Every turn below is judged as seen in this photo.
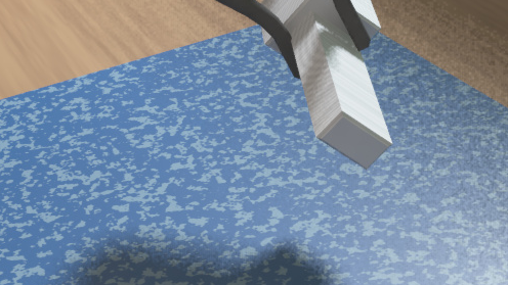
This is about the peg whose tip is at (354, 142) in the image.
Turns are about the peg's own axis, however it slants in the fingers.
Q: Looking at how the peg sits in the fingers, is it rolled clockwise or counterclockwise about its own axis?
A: counterclockwise

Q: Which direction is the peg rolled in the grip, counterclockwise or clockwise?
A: counterclockwise
